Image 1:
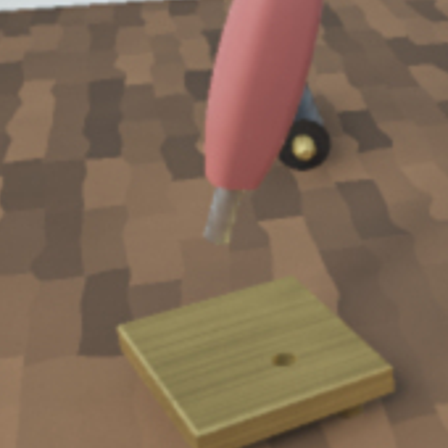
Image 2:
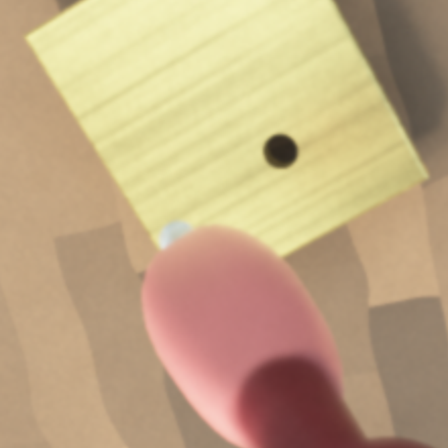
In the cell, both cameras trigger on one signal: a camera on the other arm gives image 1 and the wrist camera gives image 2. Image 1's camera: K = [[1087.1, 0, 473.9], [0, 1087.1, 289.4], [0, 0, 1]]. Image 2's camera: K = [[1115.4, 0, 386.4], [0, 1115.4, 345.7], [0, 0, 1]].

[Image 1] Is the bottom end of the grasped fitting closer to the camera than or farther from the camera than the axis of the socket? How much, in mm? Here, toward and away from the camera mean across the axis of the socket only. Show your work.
Tip at x=216, y=238, socket at x=284, y=359
Gap along the axis ≈ 23.9 mm
Pushed straight in, it lands at x=234, y=378
Its miss has a component of 12.8 px closer to the camera
Scale that way ≈ 3.52 px/mm
Offset = 12.8 / 3.52 = 3.6 mm
Answer: 3.6 mm closer
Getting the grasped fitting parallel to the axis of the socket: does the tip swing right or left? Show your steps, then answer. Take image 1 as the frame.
Tip at x=216, y=238
30 mm back along its center line: x=269, y=41
If it were straight, that would be at x=189, y=29
The difference has a component of 78.1 px right
At about 7.92 px/mm, that's 78.1 / 7.92 = 9.9 mm
Its tail end leans asin(9.9 / 30) = 19° that way, so its tip points left
Answer: right
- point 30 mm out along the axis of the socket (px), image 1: x=266, y=183
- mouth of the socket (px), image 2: x=280, y=151
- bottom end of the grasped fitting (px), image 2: x=178, y=239
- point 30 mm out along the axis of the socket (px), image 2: x=242, y=201
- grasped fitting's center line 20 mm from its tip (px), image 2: x=215, y=295
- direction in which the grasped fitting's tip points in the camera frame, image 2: [-0.31, -0.31, 0.90]
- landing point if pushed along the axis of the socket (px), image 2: x=219, y=192
